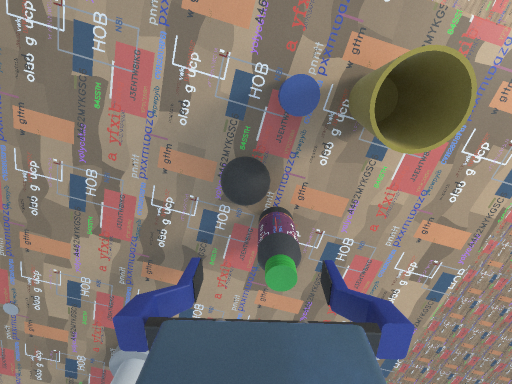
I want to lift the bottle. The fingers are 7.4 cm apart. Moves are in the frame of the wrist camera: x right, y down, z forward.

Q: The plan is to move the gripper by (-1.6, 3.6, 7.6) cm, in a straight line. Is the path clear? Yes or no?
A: No

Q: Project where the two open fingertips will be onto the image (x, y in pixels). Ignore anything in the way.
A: (202, 282) and (283, 284)

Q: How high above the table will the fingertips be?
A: 9.7 cm

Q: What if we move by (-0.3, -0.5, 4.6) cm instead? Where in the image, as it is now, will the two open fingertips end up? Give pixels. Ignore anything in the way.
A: (210, 245) and (302, 247)

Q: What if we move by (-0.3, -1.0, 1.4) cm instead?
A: (202, 247) and (312, 249)
